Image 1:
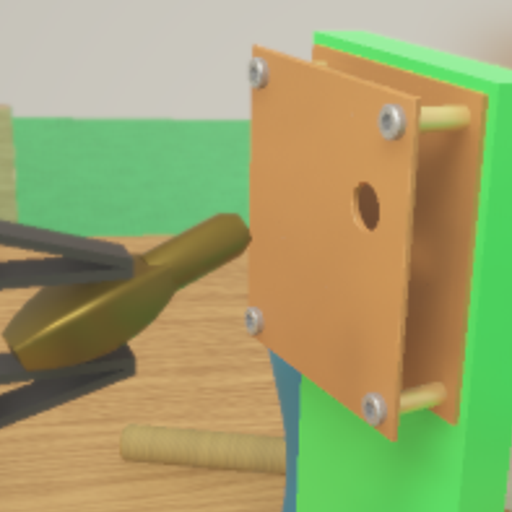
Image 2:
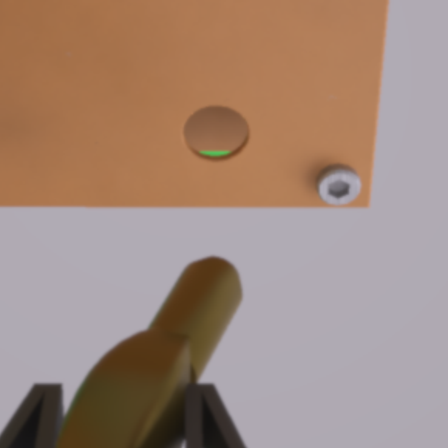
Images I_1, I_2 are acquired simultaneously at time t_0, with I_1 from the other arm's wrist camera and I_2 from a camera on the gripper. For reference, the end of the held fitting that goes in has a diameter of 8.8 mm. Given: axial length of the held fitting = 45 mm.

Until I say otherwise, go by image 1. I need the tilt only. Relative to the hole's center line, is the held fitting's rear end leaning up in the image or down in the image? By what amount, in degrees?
21° down
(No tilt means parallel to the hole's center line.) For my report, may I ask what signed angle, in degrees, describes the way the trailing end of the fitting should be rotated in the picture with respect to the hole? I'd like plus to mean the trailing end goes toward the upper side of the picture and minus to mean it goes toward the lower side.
+21°
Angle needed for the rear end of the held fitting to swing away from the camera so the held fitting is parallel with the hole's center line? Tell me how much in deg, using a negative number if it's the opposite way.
-7
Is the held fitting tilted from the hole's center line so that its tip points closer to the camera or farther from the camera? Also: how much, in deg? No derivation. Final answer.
7° closer
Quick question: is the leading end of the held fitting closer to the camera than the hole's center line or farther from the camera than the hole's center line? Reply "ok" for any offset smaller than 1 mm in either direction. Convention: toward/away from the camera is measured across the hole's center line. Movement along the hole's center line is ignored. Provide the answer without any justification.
Closer
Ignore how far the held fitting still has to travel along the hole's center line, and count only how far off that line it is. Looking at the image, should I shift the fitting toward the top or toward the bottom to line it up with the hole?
Shift it toward the top of the image.
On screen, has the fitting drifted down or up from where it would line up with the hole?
Down
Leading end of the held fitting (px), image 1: (242, 227)
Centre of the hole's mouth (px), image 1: (365, 207)
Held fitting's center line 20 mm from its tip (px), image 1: (146, 280)
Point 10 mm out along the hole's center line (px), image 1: (322, 212)
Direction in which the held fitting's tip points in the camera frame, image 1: [0.77, -0.49, 0.42]
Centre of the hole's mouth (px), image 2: (215, 134)
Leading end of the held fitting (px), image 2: (218, 274)
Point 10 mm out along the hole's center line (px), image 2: (216, 172)
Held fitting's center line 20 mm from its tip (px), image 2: (160, 375)
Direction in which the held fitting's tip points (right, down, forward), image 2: [0.38, -0.49, 0.79]
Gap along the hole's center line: 28.8 mm
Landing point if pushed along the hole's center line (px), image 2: (215, 151)
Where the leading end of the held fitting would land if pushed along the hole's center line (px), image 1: (374, 211)
